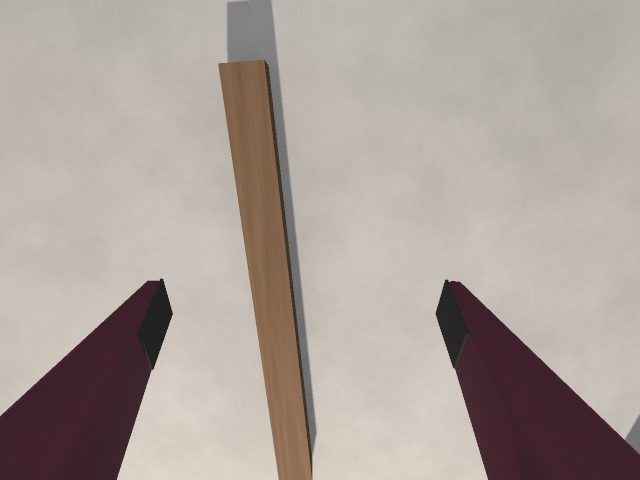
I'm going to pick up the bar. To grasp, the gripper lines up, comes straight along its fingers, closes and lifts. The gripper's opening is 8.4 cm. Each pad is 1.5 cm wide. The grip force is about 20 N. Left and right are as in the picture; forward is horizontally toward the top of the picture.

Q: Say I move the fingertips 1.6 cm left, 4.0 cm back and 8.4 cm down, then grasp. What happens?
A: It's held firmly, and lifts cleanly.

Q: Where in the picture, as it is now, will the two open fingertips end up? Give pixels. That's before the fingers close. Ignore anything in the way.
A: (197, 297) and (355, 297)

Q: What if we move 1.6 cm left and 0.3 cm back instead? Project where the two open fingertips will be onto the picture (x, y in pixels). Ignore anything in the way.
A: (117, 306) and (388, 307)

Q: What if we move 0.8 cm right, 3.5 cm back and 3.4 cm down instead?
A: (224, 339) and (426, 338)

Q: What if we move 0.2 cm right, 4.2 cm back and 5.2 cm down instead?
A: (219, 331) and (400, 331)

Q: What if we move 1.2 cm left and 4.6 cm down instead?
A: (176, 248) and (378, 249)
